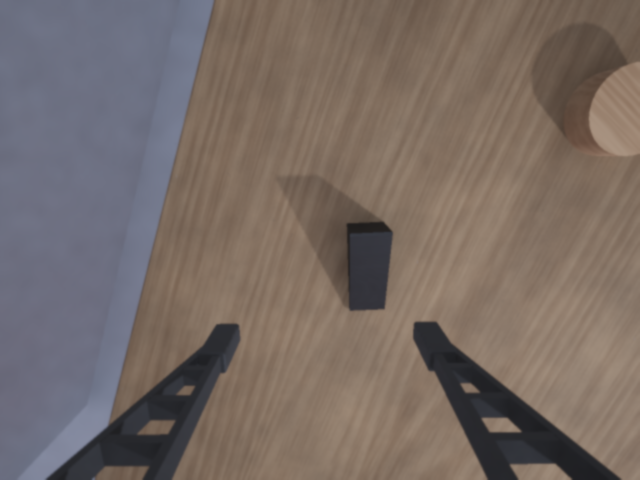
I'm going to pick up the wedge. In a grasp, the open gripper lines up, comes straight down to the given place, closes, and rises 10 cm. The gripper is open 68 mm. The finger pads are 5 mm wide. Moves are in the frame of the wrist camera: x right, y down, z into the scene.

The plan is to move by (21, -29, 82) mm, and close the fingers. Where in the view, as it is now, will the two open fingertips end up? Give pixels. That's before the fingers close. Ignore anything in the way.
(303, 252) and (411, 250)

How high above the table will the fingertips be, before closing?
34 mm

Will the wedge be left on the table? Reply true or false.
true

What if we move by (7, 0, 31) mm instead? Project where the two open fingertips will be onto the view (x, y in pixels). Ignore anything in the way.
(270, 315) and (410, 313)

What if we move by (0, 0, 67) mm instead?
(266, 301) and (381, 300)

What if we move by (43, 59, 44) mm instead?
(342, 423) and (473, 422)

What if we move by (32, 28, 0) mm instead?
(321, 402) and (494, 401)

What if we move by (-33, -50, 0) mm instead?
(158, 204) and (330, 202)

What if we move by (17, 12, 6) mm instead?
(283, 358) and (449, 356)
